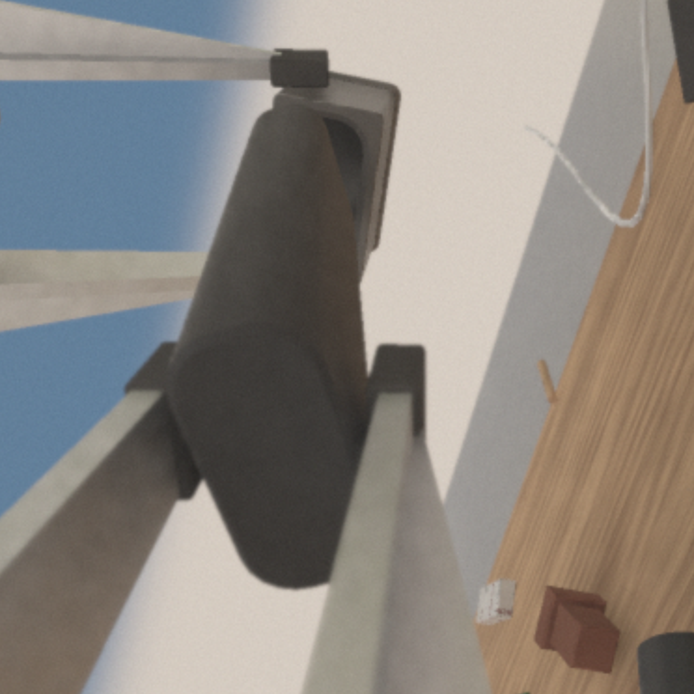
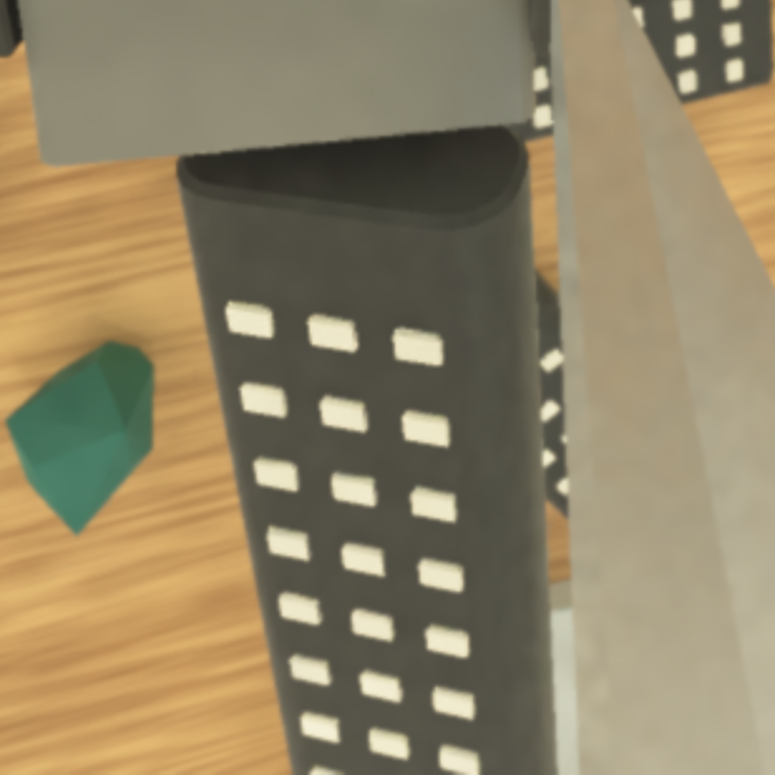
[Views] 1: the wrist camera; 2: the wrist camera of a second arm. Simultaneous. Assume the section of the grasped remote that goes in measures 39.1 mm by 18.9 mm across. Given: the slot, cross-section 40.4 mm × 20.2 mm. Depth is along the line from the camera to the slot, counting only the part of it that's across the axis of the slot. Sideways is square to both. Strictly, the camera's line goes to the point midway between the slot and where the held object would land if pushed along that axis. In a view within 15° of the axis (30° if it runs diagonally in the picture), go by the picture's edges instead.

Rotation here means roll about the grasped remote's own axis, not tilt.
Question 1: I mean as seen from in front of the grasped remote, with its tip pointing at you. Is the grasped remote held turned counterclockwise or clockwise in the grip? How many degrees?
Clockwise, 13°
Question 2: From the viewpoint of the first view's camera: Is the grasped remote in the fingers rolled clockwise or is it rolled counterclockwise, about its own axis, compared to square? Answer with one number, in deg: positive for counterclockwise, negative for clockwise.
13
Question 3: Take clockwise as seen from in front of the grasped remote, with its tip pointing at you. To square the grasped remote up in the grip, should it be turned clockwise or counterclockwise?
Counterclockwise
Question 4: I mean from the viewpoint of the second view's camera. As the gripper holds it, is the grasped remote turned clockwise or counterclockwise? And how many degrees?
Clockwise, 13°
